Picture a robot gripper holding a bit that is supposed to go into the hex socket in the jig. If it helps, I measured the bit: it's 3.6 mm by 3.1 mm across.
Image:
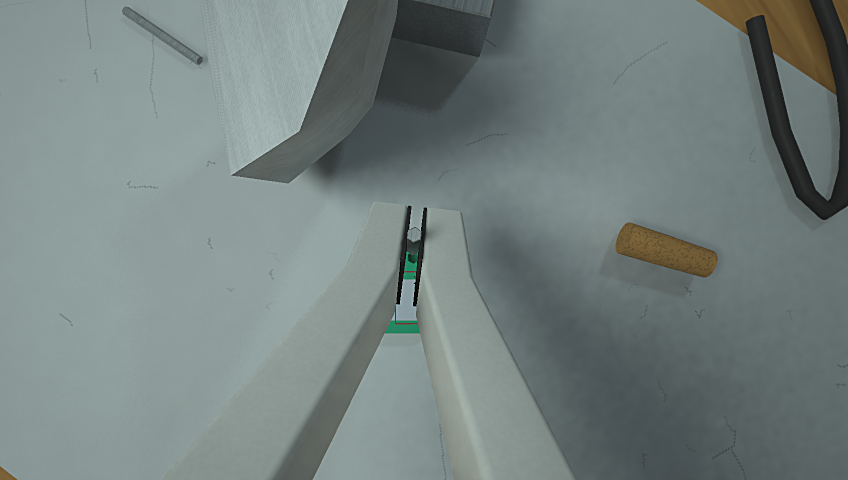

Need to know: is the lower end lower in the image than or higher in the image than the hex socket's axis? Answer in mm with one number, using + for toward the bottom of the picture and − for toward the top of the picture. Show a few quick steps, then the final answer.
Lower end at (412, 249), hex socket at (413, 257)
Gap along the axis ≈ 30.1 mm
Pushed straight in, it lands at (411, 257)
Its miss has a component of 0.3 px toward the top of the picture
Scale that way ≈ 2.75 px/mm
Offset = 0.3 / 2.75 = 0.1 mm
So: -0.1
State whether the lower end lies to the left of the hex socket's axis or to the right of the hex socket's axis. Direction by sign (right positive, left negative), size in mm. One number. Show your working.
Lower end at (412, 249), hex socket at (413, 257)
Gap along the axis ≈ 30.1 mm
Pushed straight in, it lands at (411, 257)
Its miss has a component of 1.6 px left
Scale that way ≈ 2.76 px/mm
Offset = 1.6 / 2.76 = 0.6 mm
So: -0.6
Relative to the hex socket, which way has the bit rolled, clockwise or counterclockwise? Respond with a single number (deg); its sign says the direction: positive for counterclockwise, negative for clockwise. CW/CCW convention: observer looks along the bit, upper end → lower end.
-7
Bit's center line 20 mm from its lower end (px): (413, 242)
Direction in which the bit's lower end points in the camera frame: [-0.03, 0.11, 0.99]
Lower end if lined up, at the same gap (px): (414, 249)
